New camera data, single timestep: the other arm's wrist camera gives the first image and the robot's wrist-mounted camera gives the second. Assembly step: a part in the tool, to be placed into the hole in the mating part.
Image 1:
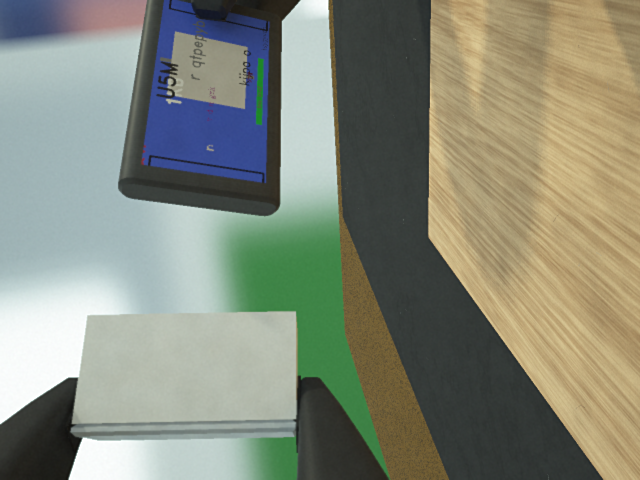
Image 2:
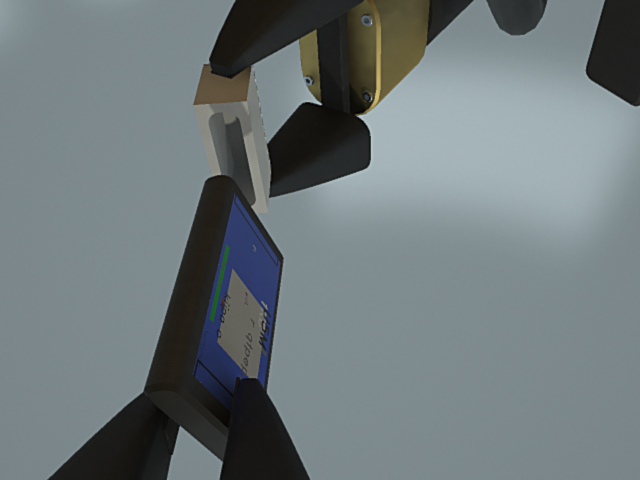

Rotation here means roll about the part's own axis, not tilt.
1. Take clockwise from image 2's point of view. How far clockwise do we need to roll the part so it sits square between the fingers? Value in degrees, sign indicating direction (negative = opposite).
+20
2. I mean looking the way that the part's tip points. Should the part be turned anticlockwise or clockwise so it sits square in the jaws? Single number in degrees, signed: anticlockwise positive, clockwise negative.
-20
